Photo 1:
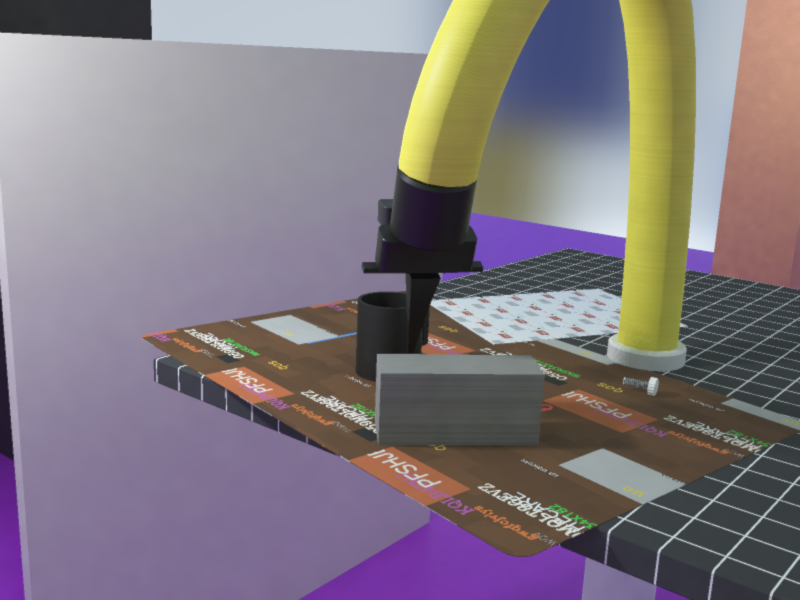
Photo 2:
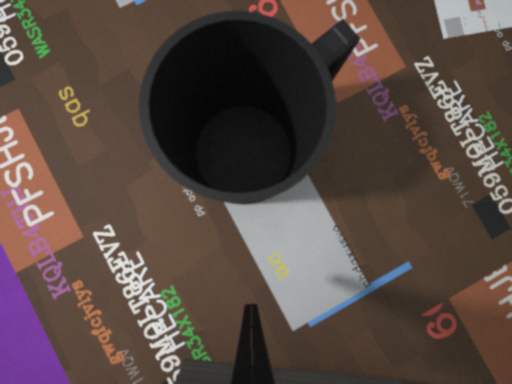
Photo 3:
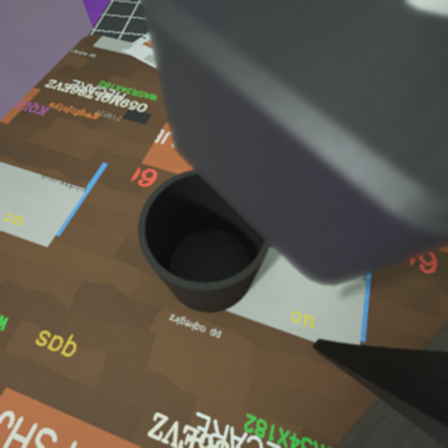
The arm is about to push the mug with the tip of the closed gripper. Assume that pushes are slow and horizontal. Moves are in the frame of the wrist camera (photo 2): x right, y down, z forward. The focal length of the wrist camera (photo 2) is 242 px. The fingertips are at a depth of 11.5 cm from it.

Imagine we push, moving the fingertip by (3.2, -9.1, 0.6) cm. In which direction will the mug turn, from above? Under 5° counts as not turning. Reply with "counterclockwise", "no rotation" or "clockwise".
counterclockwise
